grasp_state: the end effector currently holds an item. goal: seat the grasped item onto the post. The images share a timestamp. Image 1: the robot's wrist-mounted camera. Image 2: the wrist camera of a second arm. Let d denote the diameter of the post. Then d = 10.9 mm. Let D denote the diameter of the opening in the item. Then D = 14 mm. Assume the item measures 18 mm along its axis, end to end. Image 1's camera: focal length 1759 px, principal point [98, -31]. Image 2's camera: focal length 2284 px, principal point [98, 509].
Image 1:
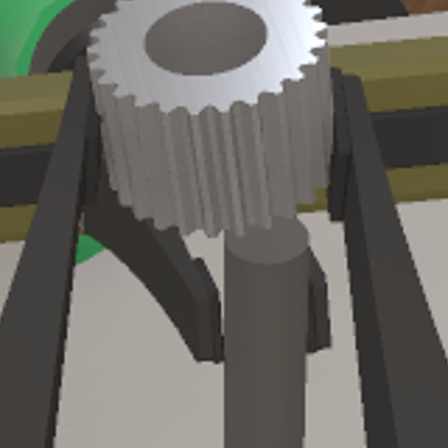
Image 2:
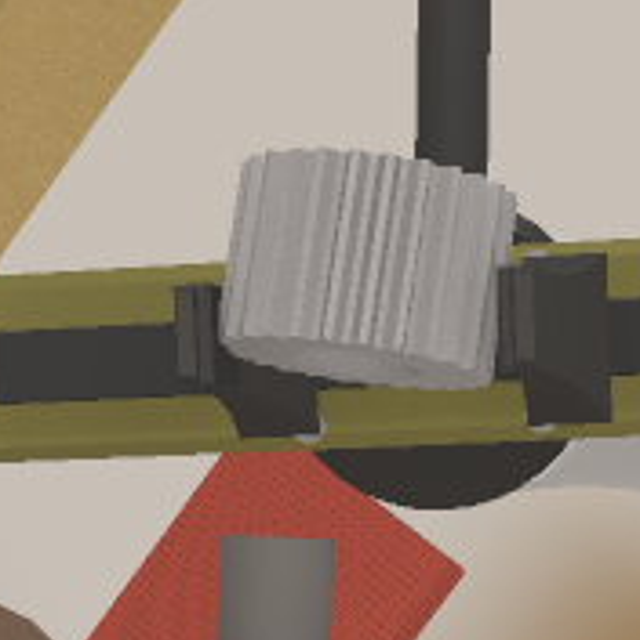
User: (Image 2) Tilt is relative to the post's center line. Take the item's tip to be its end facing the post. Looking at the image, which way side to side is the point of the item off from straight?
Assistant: Left

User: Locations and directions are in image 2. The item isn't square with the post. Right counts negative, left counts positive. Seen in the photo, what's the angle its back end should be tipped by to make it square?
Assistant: 6.1°

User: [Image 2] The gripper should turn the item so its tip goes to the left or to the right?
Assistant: So the tip goes to the right.

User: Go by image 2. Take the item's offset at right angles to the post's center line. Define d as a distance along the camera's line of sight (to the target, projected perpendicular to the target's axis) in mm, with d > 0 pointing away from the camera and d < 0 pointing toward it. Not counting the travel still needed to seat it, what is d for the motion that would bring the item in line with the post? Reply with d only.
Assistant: -6.7

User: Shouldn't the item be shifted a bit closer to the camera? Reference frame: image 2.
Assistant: Yes

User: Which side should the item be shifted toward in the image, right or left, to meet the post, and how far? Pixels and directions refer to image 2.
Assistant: Left, 6.3 mm

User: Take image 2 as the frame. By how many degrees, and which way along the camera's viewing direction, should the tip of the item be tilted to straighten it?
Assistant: 4.1° away from the camera

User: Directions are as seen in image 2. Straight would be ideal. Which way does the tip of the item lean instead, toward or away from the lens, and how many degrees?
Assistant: Toward the lens, 4.1°

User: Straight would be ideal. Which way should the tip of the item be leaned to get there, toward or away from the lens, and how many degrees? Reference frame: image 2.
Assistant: Away from the lens, 4.1°
